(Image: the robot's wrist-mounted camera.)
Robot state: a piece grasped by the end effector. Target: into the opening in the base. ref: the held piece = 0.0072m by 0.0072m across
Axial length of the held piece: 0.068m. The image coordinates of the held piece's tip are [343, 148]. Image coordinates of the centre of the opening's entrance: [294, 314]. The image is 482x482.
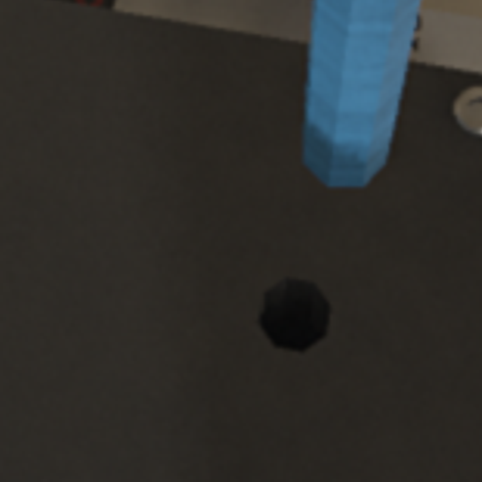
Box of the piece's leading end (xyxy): [303, 110, 384, 188]
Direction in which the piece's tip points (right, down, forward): [0.01, 0.52, 0.85]
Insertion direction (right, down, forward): [0.01, 0.52, 0.85]
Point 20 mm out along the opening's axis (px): [298, 264]
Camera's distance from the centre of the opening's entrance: 18.0 cm
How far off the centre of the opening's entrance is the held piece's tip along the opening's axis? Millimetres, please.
Unclear when looking along the axis: about 33 to 52 mm. A look from the side would settle it.
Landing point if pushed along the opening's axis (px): [324, 281]
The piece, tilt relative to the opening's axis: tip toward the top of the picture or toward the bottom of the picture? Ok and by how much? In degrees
0°
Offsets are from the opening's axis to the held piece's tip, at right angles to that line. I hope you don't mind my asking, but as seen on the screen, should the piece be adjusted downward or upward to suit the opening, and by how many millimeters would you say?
Downward, 3.7 mm
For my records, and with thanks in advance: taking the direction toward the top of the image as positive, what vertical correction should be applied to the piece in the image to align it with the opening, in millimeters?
-3.7 mm
